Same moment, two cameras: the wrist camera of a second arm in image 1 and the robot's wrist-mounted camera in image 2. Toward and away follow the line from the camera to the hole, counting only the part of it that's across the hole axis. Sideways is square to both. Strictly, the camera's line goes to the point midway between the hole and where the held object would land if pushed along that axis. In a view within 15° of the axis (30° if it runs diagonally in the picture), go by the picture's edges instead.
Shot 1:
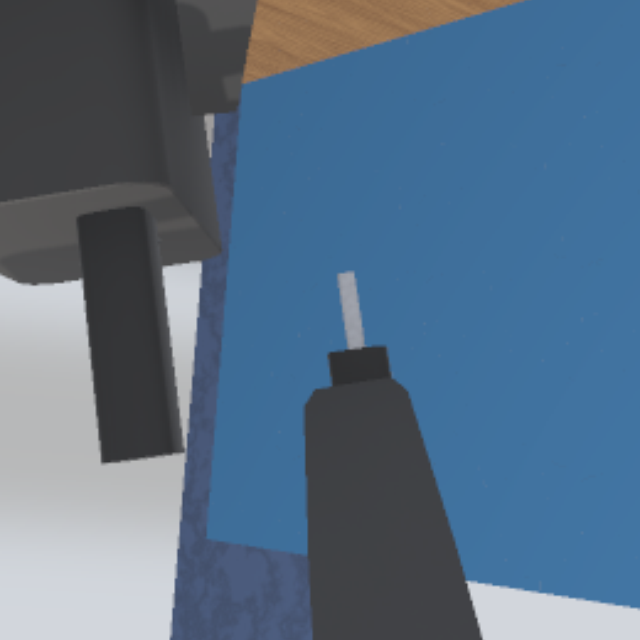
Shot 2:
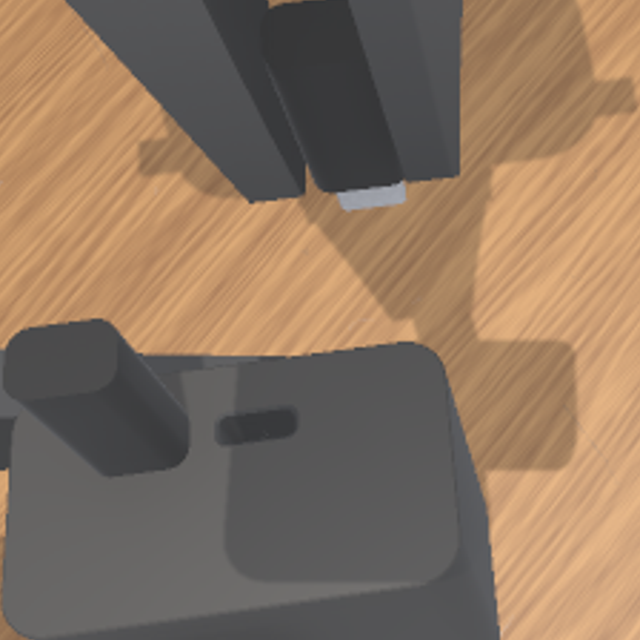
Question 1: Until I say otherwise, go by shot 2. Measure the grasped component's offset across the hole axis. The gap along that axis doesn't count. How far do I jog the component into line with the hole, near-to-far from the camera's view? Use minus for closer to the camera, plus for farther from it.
-16.1 mm
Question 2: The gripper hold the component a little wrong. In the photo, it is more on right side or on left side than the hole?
Right side
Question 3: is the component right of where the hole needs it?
yes
